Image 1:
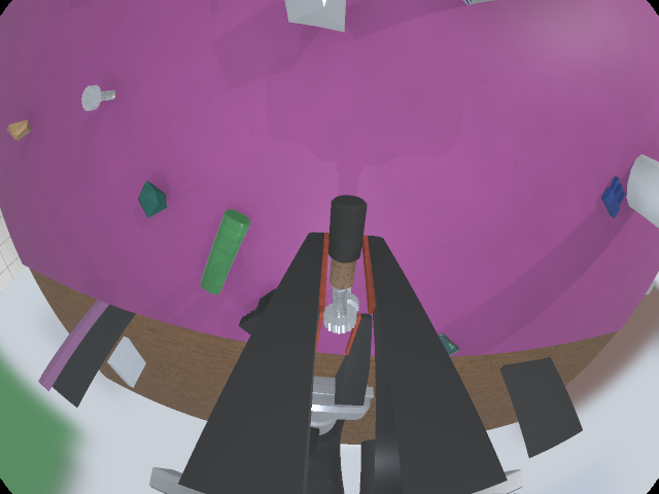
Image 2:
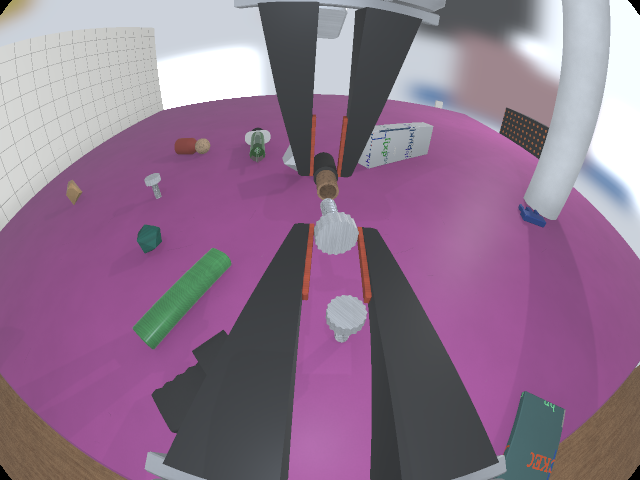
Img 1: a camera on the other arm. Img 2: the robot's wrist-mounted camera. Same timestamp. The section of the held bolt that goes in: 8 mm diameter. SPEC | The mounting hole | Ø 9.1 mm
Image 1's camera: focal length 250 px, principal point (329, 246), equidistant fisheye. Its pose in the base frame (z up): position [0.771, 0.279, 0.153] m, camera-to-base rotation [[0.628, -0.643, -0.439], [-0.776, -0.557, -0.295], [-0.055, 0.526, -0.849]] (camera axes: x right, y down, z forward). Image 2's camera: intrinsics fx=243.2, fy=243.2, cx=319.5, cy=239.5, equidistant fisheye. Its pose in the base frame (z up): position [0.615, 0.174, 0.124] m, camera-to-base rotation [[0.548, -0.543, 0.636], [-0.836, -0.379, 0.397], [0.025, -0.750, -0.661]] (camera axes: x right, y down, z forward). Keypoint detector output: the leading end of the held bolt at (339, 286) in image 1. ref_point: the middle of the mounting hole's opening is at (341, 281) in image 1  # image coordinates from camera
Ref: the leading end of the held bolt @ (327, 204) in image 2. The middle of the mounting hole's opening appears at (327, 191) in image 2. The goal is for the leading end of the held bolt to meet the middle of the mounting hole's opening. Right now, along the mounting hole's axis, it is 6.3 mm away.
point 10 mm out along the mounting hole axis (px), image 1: (339, 296)
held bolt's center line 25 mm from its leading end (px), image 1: (339, 318)
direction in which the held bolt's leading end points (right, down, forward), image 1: [-0.03, -0.85, -0.53]
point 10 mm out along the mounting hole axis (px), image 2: (329, 201)
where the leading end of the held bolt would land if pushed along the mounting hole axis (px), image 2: (326, 198)
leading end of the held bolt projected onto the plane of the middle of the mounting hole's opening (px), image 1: (340, 276)
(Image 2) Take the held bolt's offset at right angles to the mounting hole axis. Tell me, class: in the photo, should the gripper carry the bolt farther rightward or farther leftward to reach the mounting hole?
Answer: It should carry it farther rightward.
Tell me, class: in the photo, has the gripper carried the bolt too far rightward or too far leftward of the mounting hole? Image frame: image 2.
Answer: It has carried it too far leftward.
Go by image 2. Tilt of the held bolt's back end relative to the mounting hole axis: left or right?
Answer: right
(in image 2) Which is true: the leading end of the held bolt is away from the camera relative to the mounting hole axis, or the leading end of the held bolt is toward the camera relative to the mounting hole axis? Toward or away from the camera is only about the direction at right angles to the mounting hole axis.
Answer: away
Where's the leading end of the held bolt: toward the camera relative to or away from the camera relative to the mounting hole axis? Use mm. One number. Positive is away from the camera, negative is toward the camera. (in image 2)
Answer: 3.7
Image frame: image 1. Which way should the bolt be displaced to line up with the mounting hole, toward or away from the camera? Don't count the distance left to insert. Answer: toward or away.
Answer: toward
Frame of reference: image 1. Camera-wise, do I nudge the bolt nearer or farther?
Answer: nearer
